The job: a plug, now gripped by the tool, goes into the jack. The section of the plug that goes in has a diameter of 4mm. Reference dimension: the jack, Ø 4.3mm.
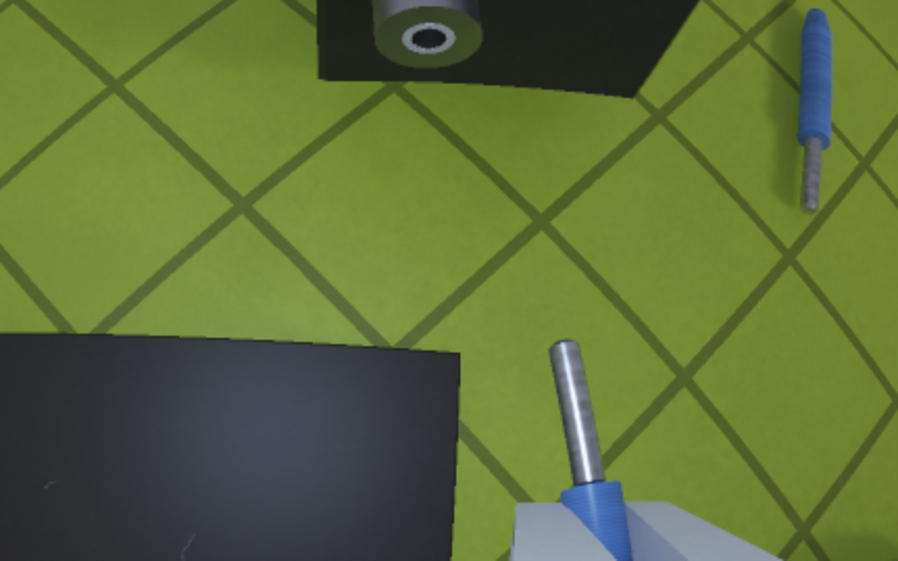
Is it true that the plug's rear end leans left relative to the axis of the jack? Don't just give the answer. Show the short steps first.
Tip at (562, 343)
20 mm back along its center line: (593, 504)
If it were straight, that would be at (569, 507)
The difference has a component of 22.7 px right
At about 8.23 px/mm, that's 22.7 / 8.23 = 2.8 mm
Its rear end leans asin(2.8 / 20) = 8° that way, so its tip points left
Answer: No
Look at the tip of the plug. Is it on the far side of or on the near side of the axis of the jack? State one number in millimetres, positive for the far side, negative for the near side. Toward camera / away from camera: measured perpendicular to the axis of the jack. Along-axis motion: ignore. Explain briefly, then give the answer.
Tip at (562, 343), jack at (428, 38)
Gap along the axis ≈ 35.5 mm
Pushed straight in, it lands at (535, 94)
Its miss has a component of 64.2 px to the far side
Scale that way ≈ 4.25 px/mm
Offset = 64.2 / 4.25 = 15.1 mm
Answer: 15.1
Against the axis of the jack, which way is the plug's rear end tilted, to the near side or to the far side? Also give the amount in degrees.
4° to the near side
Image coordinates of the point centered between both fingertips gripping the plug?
(587, 519)
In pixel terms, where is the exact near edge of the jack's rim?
(426, 28)
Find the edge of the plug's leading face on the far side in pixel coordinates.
(562, 346)
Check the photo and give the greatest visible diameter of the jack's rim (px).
35
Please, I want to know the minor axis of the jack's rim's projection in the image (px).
20
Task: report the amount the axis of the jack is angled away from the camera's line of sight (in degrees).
53
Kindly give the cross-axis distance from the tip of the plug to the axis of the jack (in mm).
19.8
